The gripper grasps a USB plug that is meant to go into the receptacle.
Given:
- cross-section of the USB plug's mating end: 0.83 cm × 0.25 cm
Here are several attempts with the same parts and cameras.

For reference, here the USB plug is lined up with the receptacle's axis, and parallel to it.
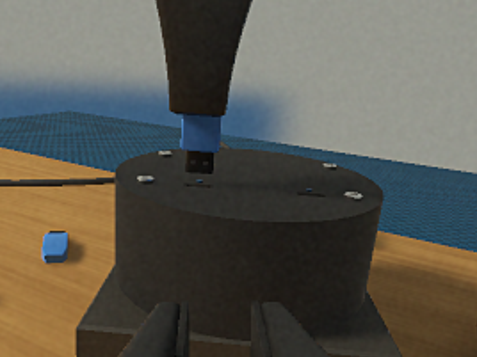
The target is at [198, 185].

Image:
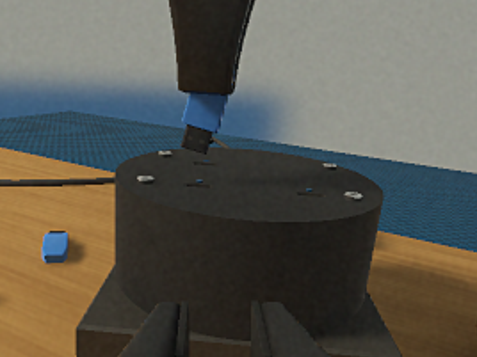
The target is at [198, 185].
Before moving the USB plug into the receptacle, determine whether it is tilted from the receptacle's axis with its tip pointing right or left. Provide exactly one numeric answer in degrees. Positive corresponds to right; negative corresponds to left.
-13

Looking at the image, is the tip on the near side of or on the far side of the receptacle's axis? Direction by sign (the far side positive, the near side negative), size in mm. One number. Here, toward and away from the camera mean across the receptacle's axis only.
4.1

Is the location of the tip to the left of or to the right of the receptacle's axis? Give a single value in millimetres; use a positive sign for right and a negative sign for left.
-2.1

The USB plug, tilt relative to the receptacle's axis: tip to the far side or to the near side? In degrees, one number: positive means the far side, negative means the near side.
-11
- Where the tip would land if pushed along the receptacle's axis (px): [191, 181]
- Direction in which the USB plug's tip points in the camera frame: [-0.28, 0.95, 0.11]
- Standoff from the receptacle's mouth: 9.7 mm

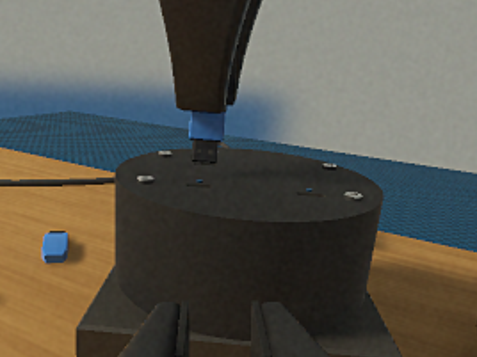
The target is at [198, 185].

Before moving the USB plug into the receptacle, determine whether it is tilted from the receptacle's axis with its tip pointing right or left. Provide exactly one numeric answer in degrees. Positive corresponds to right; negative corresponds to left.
-2

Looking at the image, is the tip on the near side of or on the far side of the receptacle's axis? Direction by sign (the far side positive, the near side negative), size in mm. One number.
11.8

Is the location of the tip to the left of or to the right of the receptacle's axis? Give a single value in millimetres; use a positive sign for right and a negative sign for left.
1.3

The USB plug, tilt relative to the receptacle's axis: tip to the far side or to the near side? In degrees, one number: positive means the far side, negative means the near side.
-20
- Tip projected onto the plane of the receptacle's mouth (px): [203, 175]
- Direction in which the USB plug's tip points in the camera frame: [-0.09, 1.00, -0.04]
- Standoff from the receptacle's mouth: 4.5 mm

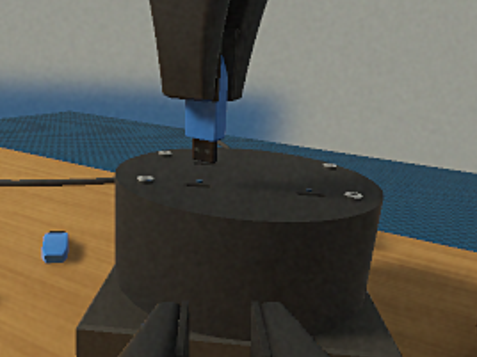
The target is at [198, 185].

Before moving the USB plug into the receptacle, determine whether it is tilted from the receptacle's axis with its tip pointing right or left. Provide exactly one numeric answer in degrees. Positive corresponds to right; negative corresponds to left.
2

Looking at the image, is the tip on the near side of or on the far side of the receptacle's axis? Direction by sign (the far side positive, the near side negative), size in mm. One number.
0.1

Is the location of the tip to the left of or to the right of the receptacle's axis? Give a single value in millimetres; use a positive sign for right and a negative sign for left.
1.3

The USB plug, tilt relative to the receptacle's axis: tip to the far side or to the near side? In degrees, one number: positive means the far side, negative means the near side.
3
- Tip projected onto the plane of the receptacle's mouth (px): [202, 185]
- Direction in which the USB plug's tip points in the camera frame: [-0.03, 0.94, 0.35]
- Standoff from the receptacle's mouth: 7.8 mm

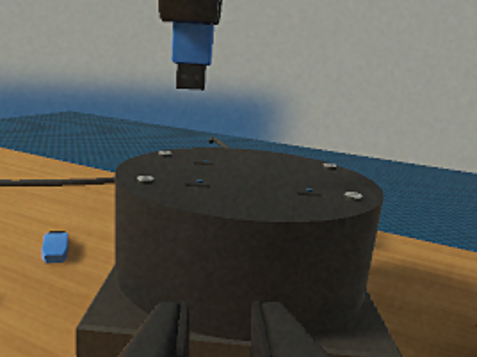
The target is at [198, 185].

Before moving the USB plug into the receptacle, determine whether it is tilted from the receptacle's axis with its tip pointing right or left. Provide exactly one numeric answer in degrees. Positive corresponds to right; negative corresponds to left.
0

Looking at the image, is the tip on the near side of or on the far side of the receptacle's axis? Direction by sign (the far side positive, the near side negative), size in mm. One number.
2.0

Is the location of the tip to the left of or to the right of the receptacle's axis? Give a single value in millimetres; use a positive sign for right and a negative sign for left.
-3.9

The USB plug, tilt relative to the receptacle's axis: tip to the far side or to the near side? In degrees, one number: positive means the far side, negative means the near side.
-6
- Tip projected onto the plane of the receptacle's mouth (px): [185, 183]
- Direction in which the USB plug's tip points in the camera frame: [-0.07, 0.98, 0.20]
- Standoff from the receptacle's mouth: 27.9 mm

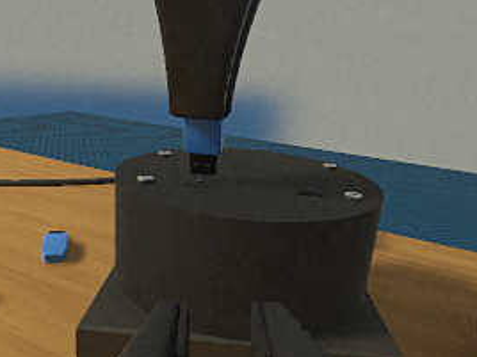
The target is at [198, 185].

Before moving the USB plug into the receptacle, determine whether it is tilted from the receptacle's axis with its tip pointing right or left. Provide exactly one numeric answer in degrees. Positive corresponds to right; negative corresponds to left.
2

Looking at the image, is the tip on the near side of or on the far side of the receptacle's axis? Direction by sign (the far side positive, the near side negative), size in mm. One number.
4.3

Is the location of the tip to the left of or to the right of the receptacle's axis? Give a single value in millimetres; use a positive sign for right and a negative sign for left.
1.1

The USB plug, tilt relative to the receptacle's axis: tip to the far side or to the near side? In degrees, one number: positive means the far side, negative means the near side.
4
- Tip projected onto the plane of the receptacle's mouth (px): [202, 181]
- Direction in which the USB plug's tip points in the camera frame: [-0.03, 0.93, 0.38]
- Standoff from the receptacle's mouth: 2.7 mm

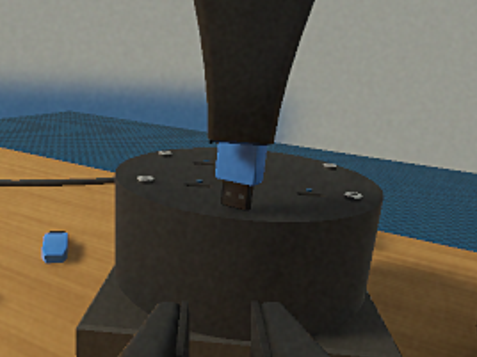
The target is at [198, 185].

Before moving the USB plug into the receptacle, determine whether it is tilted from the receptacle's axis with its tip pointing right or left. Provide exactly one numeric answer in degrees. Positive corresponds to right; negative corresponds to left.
-2

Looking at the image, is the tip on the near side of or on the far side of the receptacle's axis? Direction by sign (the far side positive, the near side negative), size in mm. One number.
-20.5

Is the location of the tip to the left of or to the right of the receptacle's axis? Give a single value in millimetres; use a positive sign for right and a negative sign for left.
10.6

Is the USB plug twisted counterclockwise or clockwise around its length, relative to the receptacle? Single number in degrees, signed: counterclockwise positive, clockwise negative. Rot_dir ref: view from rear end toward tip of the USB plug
-25

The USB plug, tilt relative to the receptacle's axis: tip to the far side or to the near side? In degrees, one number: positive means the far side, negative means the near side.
-3
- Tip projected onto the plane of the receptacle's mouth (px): [234, 211]
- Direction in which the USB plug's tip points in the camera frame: [-0.10, 0.96, 0.25]
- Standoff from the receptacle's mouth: 1.1 mm

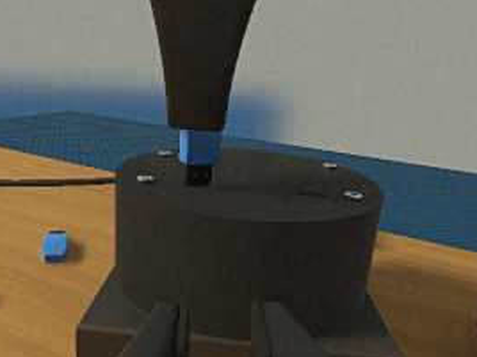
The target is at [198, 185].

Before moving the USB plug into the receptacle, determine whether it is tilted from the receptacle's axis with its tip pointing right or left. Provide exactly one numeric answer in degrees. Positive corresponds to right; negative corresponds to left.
0

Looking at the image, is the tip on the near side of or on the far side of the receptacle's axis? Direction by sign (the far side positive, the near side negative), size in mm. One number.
-1.4

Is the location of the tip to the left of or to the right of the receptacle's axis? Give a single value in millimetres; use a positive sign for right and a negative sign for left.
0.0

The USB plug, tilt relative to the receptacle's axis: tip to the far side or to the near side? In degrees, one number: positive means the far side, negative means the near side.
0
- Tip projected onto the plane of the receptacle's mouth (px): [198, 186]
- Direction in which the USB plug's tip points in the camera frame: [-0.06, 0.95, 0.30]
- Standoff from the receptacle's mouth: 0.6 mm
